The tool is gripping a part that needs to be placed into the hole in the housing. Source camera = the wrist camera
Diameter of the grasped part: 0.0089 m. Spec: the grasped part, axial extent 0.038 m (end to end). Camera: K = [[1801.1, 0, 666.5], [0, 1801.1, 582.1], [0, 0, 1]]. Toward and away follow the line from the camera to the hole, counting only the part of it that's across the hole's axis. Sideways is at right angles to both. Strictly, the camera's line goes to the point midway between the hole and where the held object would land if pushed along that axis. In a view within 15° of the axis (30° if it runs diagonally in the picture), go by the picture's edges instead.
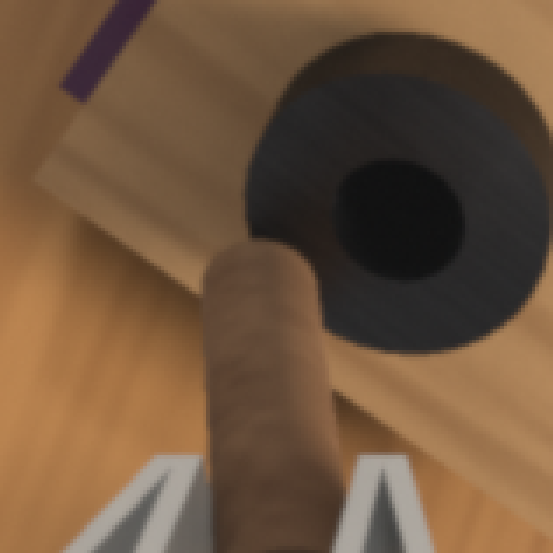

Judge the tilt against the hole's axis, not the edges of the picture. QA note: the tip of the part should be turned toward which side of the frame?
Right

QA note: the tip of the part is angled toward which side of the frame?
Left

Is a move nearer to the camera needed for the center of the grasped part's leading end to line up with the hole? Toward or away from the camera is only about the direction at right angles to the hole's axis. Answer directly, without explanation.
Yes

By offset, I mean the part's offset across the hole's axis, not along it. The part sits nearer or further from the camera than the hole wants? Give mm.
Further, 9.6 mm.
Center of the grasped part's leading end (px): (259, 290)
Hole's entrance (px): (398, 221)
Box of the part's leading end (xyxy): [200, 240, 316, 339]
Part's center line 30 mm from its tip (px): (282, 525)
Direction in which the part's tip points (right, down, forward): [-0.22, -0.63, 0.74]
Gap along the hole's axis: 1.3 mm
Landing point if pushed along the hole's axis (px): (262, 282)
